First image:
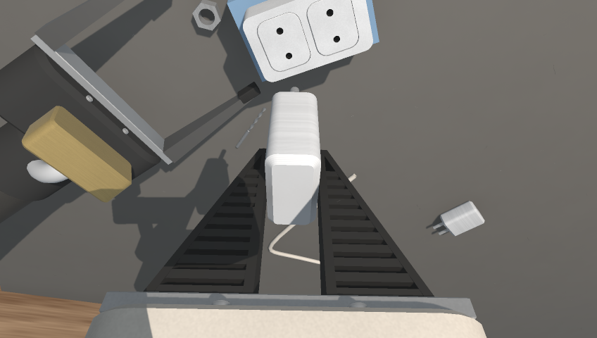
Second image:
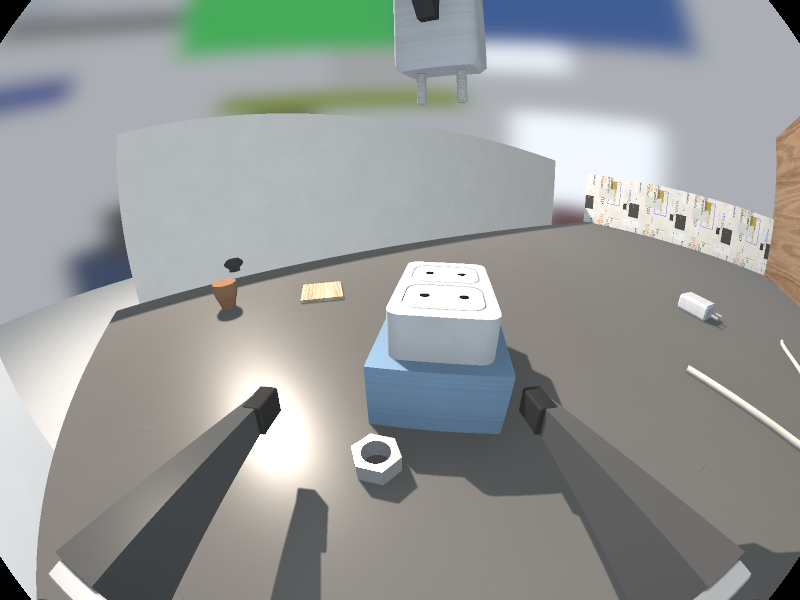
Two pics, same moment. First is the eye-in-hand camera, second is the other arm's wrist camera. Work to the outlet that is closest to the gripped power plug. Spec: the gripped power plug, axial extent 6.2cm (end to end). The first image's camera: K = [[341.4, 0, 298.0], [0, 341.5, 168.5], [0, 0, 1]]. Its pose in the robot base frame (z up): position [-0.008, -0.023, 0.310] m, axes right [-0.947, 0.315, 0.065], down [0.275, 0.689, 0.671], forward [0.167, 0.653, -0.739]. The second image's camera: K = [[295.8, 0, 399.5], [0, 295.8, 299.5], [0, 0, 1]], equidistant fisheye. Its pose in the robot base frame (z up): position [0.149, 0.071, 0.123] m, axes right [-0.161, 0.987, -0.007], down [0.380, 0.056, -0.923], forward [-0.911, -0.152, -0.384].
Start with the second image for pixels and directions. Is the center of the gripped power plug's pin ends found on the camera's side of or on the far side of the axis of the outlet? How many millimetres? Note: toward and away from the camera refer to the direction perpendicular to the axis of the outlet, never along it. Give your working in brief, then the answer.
The second image: leading end at [441, 103], outlet at [444, 296]
The first image: leading end at [294, 106], outlet at [284, 43]
Let g be the gap along the axis, d the offset away from the second image's camera, and s the offset to the right in the second image
s ≈ -2.9 mm
In the second image it looks 84.6 mm out along the axis: 0.93 g + 0.37 d = 84.6
In the first image it looks 2.2 mm across the axis (right is positive): 0.96 d + 0.27 s = 2.2
Solving: g = 89.7 mm, d = 3.1 mm
Answer: 3.1 mm to the far side
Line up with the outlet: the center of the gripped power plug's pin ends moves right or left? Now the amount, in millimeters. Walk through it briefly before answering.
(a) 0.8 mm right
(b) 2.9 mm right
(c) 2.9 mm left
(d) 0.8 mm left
Leading end at [441, 103], outlet at [444, 296]
Gap along the axis ≈ 89.7 mm
Pushed straight in, it lands at [438, 293]
Its miss has a component of 6.0 px left
Scale that way ≈ 2.07 px/mm
Offset = 6.0 / 2.07 = 2.9 mm
Answer: b
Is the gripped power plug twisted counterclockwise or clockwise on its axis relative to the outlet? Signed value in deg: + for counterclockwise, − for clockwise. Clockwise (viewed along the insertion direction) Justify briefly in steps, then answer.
Across its leading end, its midline runs from [417, 105] to [466, 102]
Matched to the outlet, that would run from [415, 103] to [468, 104]
So it's rolled about 20° clockwise
Answer: -20
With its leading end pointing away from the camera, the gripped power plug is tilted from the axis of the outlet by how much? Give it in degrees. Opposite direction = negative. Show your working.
If it were straight, the gripped power plug would be seen about 106° from end-on
It's seen about 101° from end-on
Its tail end leans 106 - 101 = 5° towards the camera, so its leading end points away from the camera
Answer: 5
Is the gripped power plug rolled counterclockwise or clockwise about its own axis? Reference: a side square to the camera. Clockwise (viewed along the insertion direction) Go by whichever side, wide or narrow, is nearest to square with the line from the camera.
clockwise
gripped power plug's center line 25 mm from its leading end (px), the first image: [293, 137]
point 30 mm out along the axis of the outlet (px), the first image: [286, 62]
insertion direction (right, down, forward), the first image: [-0.06, -0.67, 0.74]
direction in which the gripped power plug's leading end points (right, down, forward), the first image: [0.00, -0.69, 0.73]
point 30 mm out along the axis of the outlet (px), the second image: [447, 233]
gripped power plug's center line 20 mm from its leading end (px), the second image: [440, 63]
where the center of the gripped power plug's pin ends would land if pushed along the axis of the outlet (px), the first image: [287, 38]
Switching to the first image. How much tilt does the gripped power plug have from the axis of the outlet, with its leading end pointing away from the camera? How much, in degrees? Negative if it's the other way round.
-1
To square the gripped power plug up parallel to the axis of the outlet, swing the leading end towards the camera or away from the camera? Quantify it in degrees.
1° away
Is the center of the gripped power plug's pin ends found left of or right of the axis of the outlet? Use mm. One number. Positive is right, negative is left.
2.3
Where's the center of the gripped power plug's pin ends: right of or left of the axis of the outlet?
right
